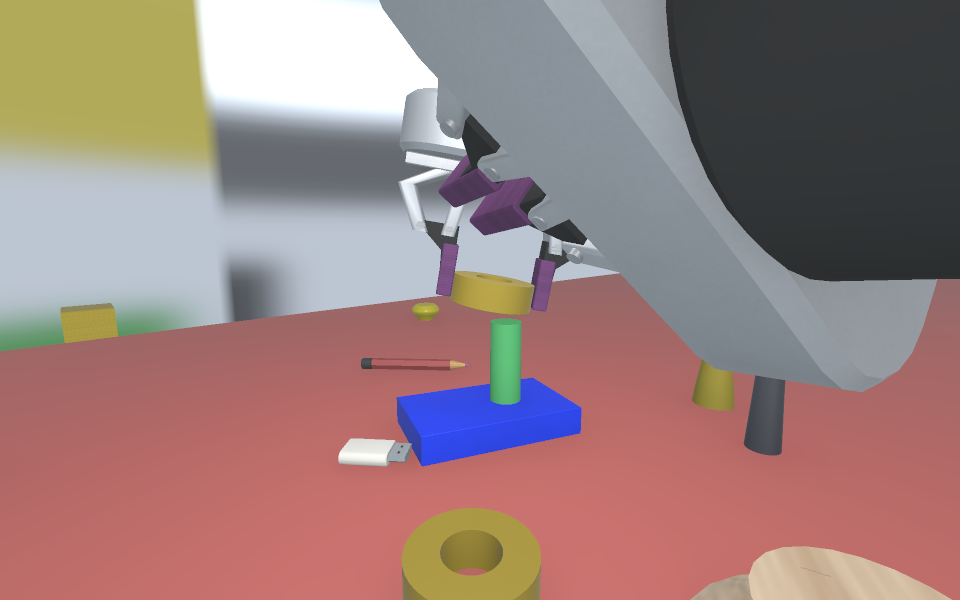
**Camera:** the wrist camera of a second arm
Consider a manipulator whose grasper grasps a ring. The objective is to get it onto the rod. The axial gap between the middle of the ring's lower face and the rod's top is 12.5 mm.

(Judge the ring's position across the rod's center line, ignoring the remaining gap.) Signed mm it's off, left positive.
9.5 mm
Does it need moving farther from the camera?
Yes.
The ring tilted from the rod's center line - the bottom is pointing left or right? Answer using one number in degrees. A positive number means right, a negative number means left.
-10
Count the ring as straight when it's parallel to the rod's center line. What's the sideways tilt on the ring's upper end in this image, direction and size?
Right, 10°
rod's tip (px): [506, 321]
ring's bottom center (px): [489, 305]
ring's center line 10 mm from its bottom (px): [492, 287]
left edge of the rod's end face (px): [490, 321]
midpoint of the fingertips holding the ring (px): [490, 300]
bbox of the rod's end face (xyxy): [490, 318, 521, 324]
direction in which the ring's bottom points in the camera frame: [-0.17, 0.97, 0.16]
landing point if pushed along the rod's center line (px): [489, 326]
